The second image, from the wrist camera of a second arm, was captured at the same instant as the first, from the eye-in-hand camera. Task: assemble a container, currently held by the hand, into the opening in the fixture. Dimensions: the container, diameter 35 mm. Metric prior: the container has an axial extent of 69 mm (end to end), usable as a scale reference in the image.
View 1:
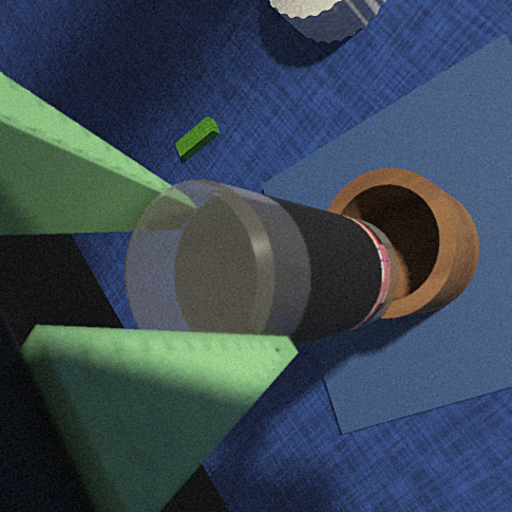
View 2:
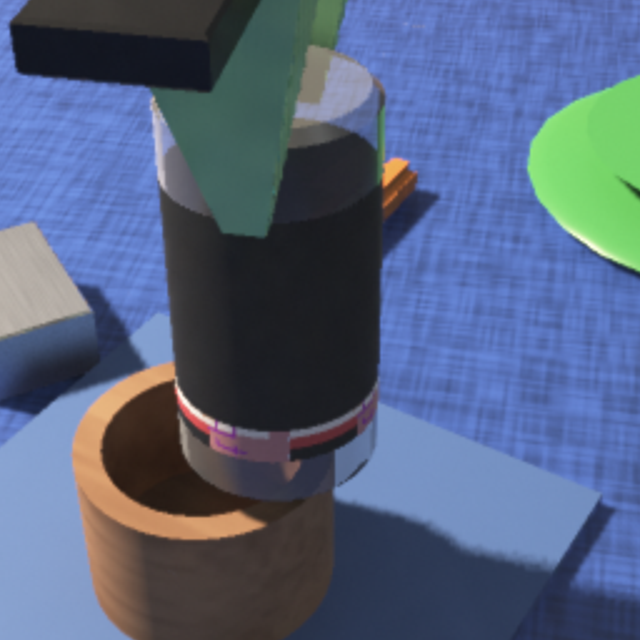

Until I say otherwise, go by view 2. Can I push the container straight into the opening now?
Not yet. Swing the container's tail end 4° toward the viewer, pivoting on its leading end. Shift the container 13.7 mm to the left and 3.8 mm away from the viewer. Then slide it straight in.
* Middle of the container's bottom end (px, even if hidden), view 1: (350, 273)
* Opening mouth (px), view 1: (382, 243)
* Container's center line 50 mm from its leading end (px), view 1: (253, 275)
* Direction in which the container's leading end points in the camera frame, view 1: [0.38, -0.03, 0.92]
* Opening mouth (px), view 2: (203, 441)
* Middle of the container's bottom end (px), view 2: (279, 442)
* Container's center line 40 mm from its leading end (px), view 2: (273, 251)
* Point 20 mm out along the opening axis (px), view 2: (197, 357)
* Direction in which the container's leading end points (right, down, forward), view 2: [0.01, 0.81, 0.59]
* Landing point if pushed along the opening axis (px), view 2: (279, 451)
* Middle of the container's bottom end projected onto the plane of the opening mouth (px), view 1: (353, 273)
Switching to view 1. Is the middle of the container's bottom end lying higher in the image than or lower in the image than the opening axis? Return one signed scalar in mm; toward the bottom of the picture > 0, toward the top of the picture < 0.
11.0
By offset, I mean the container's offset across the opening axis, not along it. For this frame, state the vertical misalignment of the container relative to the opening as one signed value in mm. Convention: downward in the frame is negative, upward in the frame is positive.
-11.0 mm
